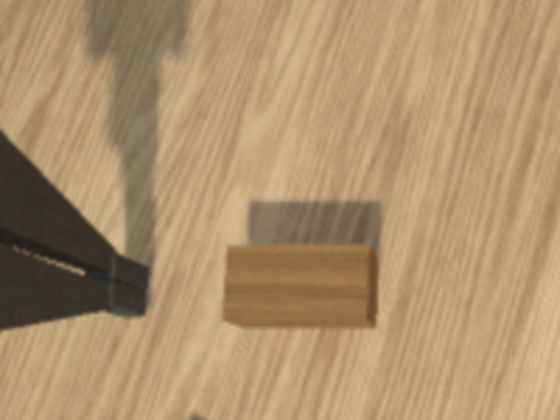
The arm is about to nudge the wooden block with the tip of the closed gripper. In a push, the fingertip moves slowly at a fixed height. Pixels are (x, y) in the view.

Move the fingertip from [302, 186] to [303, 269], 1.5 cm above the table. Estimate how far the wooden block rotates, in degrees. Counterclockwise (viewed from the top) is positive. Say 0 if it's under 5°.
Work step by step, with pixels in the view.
In the view, it goes mostly down.
The center of mass is at [304, 288].
The push's line passes through the center of mass.
Pushing down, through the center of mass, slides it with almost no turn.
Answer: 0
